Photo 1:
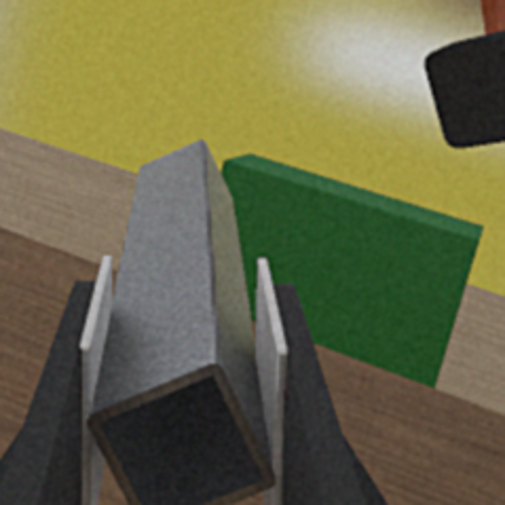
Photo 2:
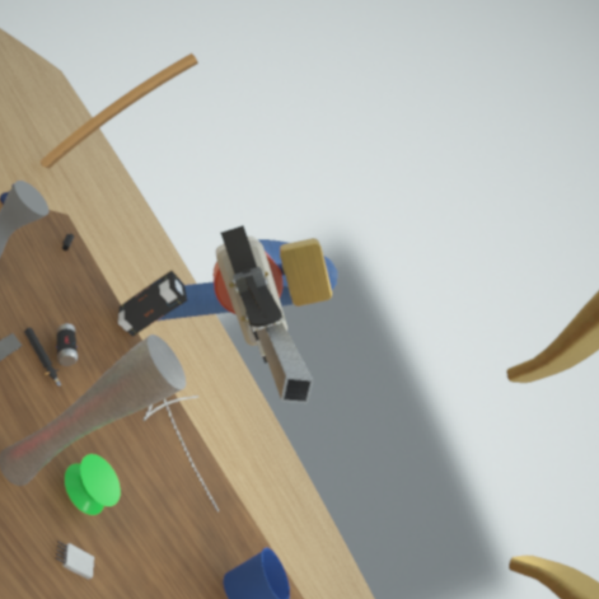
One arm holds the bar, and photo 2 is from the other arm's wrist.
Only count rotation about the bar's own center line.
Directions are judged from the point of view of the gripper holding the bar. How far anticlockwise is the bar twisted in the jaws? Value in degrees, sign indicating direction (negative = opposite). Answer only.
26
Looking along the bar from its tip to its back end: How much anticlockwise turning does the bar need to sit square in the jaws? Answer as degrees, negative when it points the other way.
26
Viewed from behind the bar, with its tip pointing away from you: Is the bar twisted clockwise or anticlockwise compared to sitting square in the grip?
anticlockwise
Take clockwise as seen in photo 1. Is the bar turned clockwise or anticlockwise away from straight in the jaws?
anticlockwise
